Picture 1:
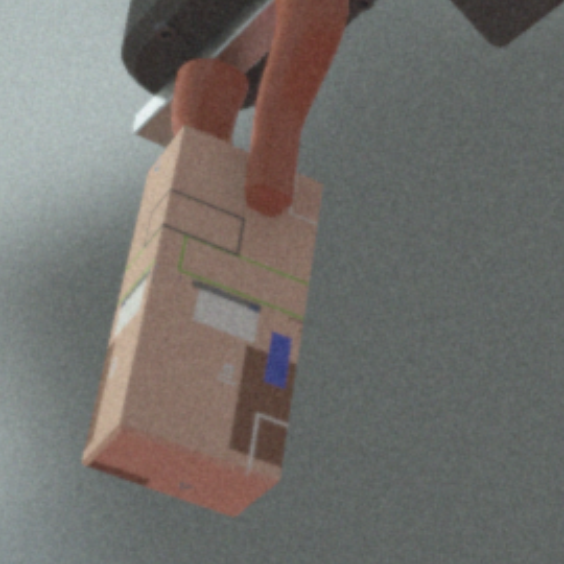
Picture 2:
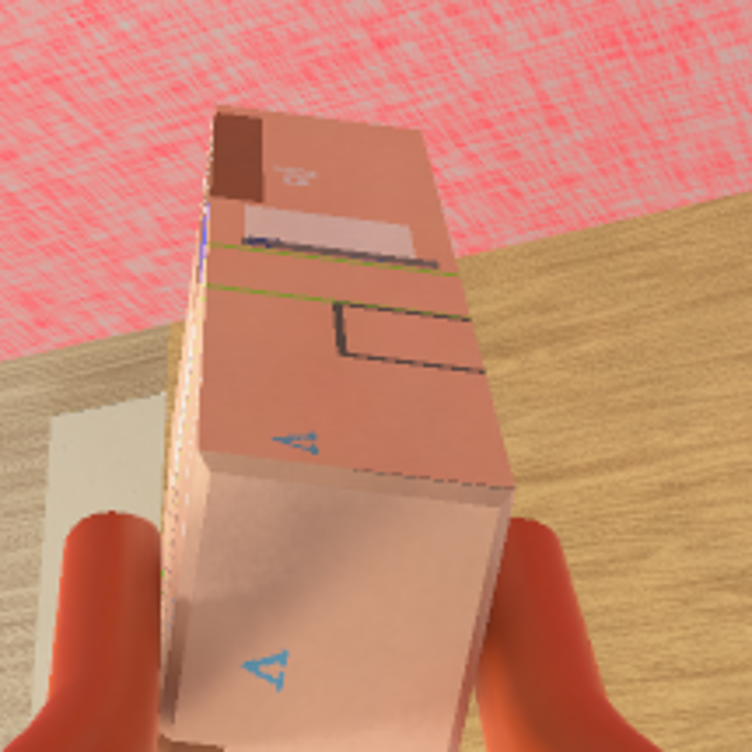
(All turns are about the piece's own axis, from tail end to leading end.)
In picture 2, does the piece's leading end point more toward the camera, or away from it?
away
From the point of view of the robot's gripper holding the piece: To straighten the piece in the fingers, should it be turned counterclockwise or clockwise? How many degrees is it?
counterclockwise, 6°
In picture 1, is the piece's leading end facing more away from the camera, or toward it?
toward
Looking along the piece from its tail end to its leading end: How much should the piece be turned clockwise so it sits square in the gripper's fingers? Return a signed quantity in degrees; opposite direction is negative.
-6
